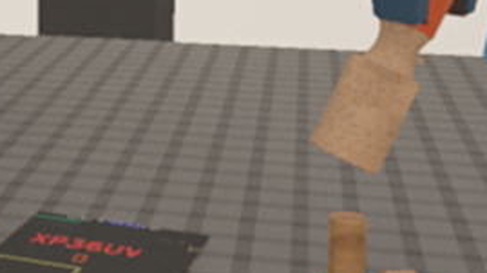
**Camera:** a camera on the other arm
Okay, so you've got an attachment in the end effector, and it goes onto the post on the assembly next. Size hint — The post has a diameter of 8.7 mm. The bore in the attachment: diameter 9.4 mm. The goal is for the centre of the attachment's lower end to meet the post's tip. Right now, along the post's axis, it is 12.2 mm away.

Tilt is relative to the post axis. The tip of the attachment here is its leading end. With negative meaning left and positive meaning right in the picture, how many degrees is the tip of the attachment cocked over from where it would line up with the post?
-23°

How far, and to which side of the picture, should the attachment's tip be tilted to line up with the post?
23° to the right

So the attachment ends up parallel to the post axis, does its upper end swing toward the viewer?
Yes

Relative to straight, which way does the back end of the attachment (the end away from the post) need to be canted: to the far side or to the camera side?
Camera side

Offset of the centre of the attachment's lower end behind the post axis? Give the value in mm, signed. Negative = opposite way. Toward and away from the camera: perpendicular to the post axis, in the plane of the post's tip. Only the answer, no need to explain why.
8.6

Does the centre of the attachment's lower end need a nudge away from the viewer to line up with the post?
No
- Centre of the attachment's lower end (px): (343, 157)
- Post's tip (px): (348, 217)
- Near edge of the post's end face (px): (348, 223)
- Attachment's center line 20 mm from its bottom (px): (378, 84)
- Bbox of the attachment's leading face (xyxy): [309, 140, 377, 174]
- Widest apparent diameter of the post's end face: 38 px
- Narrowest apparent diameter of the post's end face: 12 px
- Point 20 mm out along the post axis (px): (351, 136)
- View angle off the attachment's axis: 86°
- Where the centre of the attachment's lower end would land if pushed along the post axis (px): (341, 205)
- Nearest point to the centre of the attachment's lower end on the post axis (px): (350, 168)
